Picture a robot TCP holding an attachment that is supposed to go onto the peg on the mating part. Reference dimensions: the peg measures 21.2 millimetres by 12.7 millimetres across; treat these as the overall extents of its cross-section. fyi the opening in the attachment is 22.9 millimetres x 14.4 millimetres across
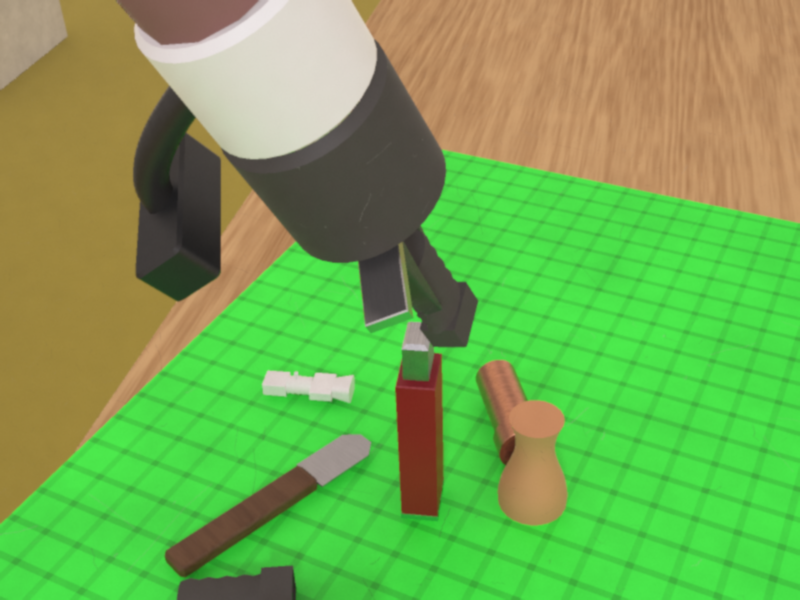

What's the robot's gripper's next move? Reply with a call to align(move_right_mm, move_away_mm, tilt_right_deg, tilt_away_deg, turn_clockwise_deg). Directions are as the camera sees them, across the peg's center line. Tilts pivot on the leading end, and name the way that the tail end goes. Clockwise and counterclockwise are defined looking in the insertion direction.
align(-18.2, 2.3, 22, 18, -11)
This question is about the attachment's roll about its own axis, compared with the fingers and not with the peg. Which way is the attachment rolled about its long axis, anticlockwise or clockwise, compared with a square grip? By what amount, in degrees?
clockwise, 23°
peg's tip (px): (417, 333)
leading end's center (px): (455, 323)
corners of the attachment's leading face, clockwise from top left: (445, 299), (479, 299), (467, 348), (432, 347)
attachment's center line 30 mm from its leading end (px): (431, 289)
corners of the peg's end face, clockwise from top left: (411, 321), (429, 322), (424, 344), (406, 343)
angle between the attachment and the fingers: 0°
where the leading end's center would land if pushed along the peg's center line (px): (455, 335)
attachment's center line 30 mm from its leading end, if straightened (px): (455, 271)
